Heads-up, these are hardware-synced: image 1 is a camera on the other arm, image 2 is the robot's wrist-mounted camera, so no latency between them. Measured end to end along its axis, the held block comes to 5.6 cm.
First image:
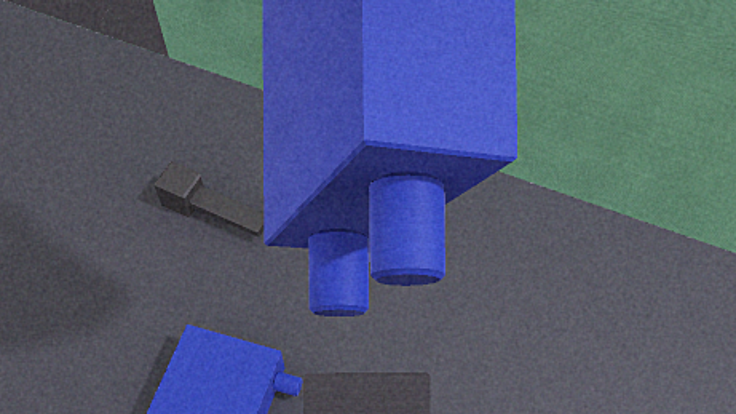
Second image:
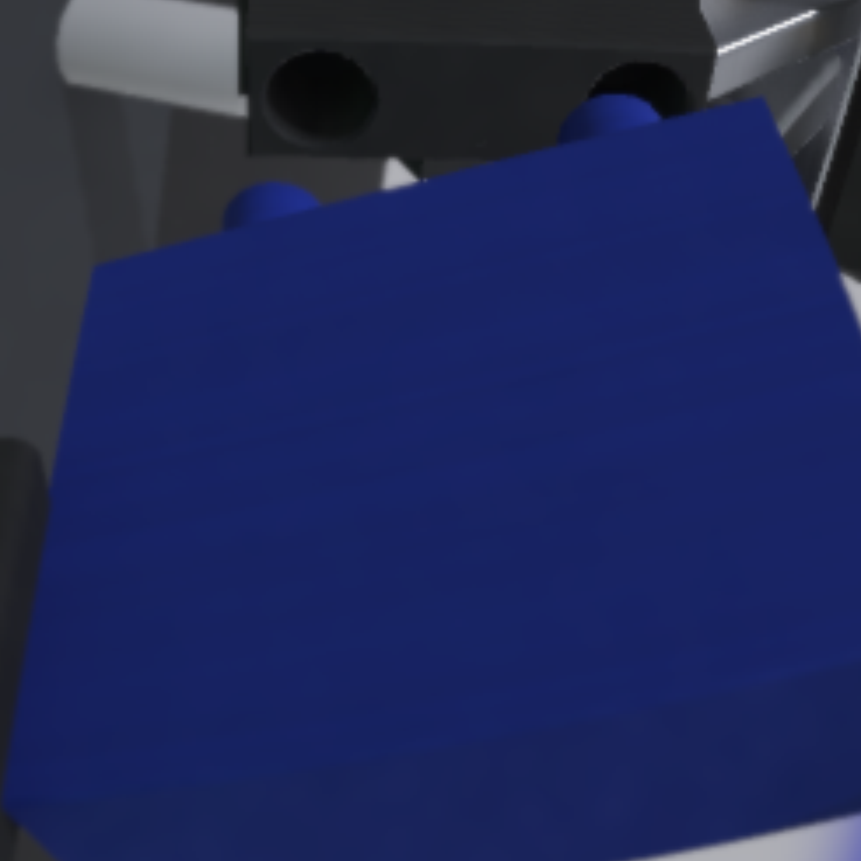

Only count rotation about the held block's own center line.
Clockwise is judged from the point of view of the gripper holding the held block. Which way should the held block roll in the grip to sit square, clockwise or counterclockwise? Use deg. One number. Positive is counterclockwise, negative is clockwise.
-18
